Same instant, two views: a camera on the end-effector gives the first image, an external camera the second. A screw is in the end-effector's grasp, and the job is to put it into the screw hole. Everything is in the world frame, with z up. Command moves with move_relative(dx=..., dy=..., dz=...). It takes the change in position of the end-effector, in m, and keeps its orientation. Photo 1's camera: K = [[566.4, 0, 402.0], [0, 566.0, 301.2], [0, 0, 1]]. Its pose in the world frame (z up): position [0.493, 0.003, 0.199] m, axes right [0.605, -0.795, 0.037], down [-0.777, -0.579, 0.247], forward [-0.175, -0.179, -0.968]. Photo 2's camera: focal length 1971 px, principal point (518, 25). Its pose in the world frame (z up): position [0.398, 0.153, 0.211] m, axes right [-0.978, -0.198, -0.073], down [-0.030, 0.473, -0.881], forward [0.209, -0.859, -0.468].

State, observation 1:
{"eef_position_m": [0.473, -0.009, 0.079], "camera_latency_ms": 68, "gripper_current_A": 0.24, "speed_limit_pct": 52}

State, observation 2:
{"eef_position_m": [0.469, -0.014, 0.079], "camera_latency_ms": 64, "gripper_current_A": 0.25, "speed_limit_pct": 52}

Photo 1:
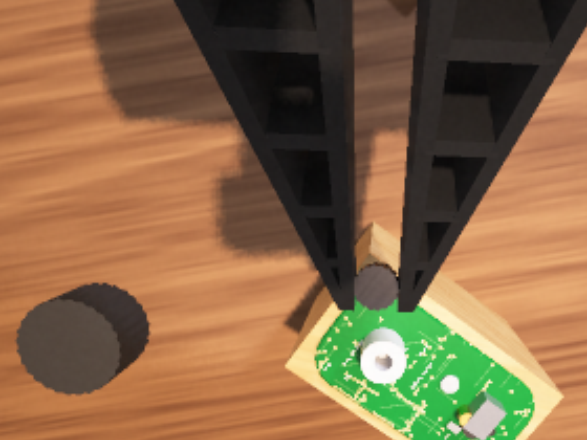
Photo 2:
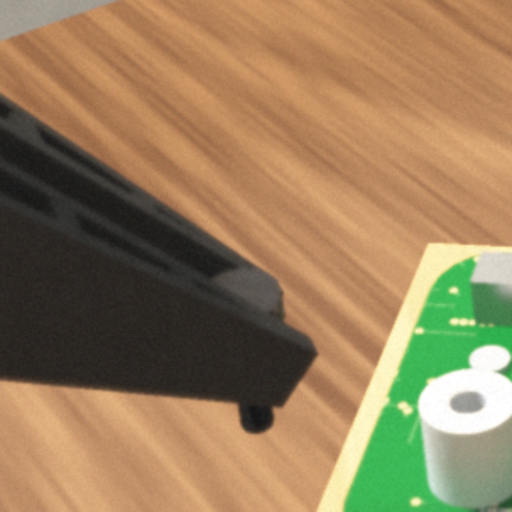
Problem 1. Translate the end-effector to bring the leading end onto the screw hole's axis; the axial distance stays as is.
move_relative(dx=-0.021, dy=-0.015, dz=0.000)
